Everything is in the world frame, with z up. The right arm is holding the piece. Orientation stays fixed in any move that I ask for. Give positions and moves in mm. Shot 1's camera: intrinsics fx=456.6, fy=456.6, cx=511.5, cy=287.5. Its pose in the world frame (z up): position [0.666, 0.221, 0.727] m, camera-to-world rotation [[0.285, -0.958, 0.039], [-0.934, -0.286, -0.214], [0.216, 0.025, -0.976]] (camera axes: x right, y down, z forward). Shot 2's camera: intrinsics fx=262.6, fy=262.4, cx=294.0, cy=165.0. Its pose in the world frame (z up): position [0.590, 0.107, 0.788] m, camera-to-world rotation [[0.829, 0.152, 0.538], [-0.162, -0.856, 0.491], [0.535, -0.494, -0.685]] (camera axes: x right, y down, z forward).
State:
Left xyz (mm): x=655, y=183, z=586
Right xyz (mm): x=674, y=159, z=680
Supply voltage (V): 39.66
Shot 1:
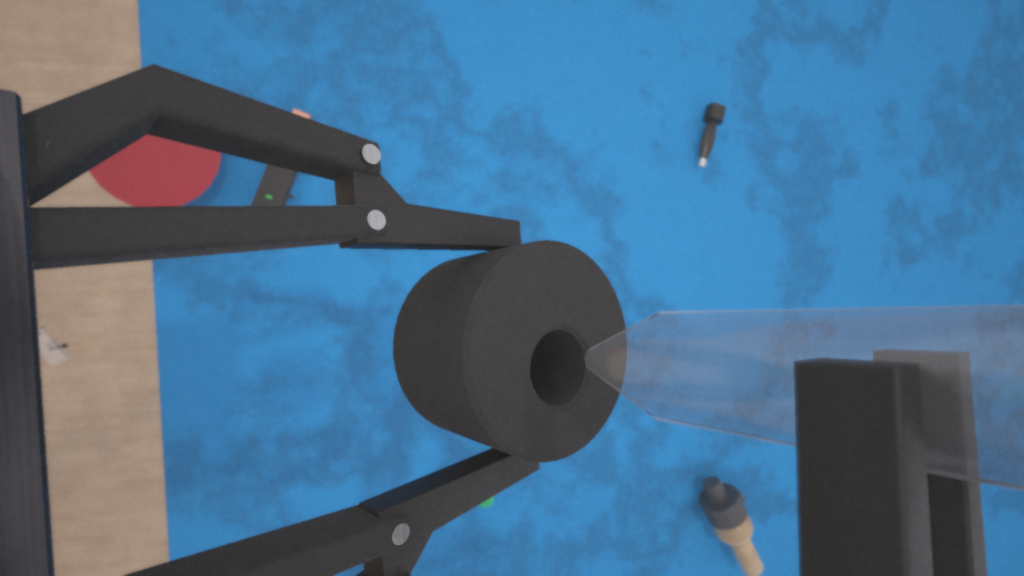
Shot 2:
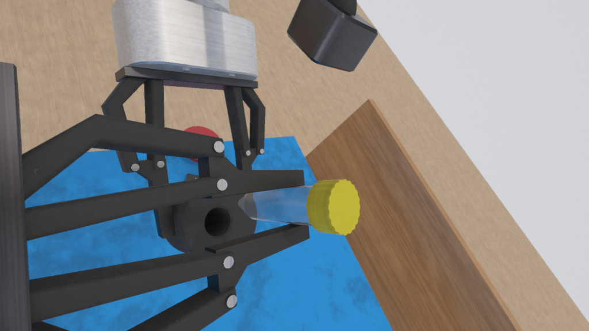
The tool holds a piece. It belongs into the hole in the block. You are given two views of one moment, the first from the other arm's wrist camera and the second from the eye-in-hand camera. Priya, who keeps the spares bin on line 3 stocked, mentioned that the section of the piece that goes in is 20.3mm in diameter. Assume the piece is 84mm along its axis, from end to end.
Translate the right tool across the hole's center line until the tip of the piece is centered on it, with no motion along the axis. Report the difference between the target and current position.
x=-2, y=-13, z=-5
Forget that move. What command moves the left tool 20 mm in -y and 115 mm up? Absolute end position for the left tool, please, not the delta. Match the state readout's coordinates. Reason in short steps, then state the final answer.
Now at x=655, y=183, z=586
Move by x=0, y=-20, z=115
x: 655 + 0 = 655
y: 183 - 20 = 163
z: 586 + 115 = 701
So: x=655, y=163, z=701
